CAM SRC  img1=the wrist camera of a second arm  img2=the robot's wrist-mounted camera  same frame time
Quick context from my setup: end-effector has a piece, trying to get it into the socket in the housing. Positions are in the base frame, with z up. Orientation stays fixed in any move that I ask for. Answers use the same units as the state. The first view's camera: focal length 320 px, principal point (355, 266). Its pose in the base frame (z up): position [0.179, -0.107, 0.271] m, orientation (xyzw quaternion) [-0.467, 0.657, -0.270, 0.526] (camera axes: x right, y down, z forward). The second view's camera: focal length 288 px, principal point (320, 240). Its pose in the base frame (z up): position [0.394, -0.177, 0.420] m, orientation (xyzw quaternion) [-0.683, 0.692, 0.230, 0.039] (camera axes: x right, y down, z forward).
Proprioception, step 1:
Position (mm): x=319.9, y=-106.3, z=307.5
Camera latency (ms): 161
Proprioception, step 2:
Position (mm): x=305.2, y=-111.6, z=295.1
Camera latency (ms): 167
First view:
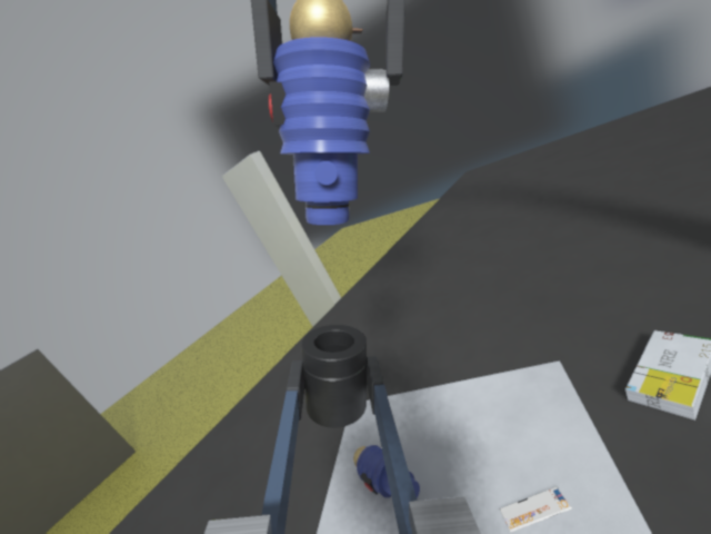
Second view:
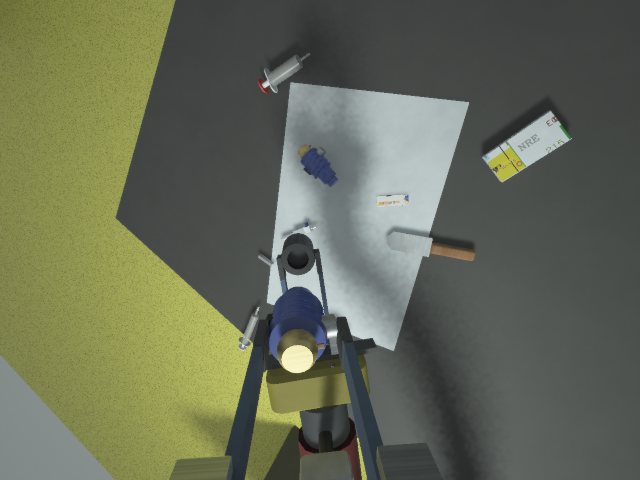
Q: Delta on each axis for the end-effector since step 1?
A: x=-14.7, y=-5.3, z=-12.4

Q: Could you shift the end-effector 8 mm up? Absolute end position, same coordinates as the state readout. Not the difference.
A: x=305.2, y=-111.6, z=303.1
